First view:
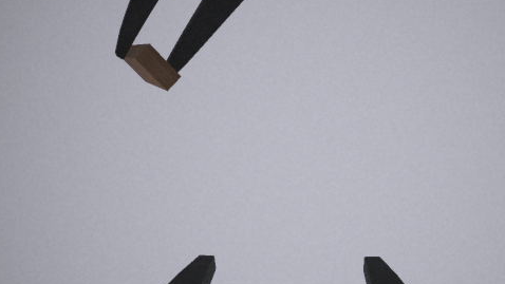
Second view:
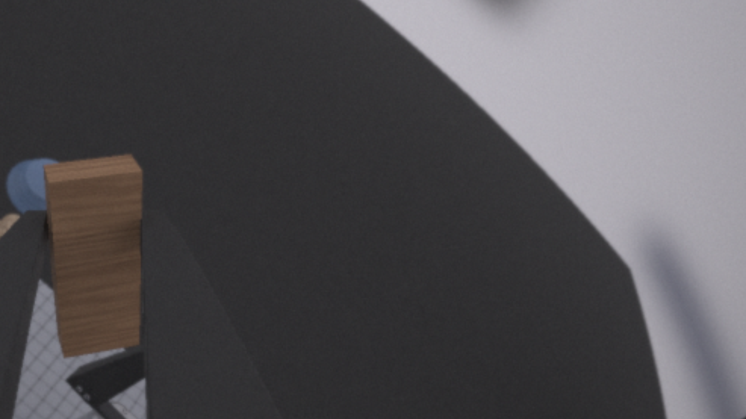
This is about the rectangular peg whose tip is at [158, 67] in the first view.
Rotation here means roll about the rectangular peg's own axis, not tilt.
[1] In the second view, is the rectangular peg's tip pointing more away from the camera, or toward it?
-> away

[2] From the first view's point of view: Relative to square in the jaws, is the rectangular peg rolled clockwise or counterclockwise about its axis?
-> clockwise

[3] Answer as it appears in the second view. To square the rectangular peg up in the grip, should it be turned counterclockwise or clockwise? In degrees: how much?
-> 16° clockwise

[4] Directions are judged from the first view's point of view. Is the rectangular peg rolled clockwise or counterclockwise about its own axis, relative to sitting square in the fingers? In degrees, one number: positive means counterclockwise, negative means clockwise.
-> -16

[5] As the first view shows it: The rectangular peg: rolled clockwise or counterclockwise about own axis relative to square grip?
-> clockwise
